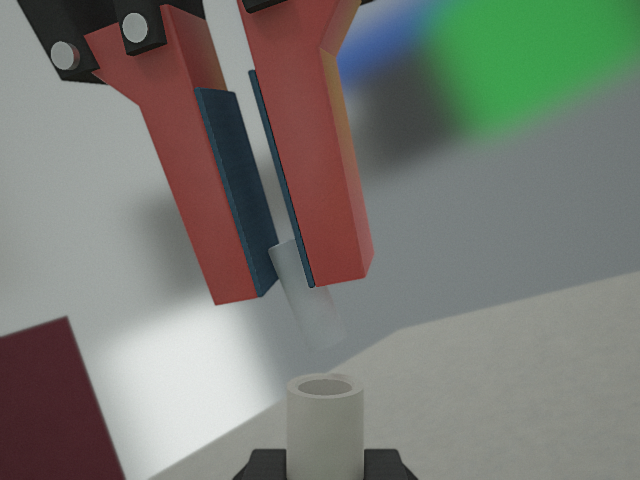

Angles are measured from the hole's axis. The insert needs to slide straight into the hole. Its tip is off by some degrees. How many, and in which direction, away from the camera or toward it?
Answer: 3 degrees, toward the camera.

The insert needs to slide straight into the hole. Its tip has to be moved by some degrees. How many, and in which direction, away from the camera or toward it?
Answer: 3 degrees, away from the camera.

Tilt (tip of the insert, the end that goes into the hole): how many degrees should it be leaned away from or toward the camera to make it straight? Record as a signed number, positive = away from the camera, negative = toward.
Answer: 3°

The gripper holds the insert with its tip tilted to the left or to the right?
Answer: The tip is tilted to the right.

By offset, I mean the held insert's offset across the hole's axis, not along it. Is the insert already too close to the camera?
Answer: No

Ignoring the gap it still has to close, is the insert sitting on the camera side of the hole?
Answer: No
